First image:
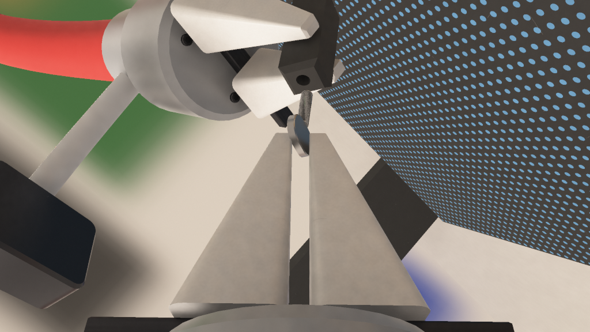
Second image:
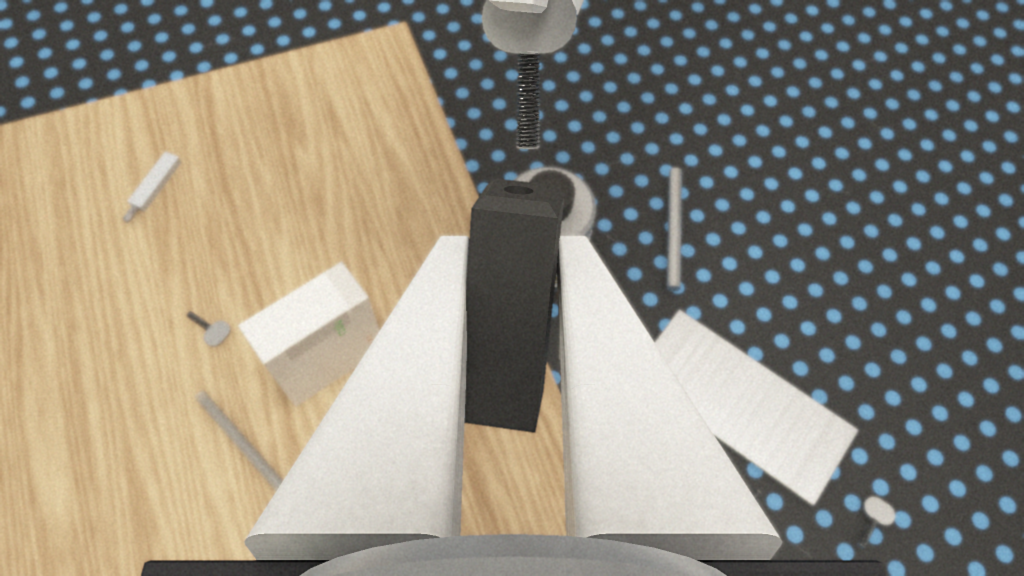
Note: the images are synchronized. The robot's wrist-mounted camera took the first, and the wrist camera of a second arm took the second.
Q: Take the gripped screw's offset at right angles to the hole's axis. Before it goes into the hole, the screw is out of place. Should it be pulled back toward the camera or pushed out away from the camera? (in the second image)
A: Pulled back

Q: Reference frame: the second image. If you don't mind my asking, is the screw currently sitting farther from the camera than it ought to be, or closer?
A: farther

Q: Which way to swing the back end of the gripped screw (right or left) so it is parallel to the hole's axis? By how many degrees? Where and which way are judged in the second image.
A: Right, 4°
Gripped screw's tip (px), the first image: (307, 94)
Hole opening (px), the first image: (303, 80)
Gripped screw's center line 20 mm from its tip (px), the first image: (300, 137)
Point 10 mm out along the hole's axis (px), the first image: (299, 101)
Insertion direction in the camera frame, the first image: [0.13, -0.81, 0.58]
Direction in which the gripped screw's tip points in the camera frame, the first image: [0.12, -0.75, 0.65]
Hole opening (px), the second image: (518, 190)
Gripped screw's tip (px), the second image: (528, 147)
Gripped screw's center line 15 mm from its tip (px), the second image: (529, 49)
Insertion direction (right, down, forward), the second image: [-0.08, 0.92, 0.39]
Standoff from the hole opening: 7 mm
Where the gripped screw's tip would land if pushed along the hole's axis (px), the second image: (524, 187)
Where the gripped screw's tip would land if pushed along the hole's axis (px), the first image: (309, 80)

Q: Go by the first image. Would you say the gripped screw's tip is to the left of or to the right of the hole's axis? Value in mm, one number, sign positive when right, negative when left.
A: 2

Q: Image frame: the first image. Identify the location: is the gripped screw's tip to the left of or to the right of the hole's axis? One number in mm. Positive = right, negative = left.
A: 2
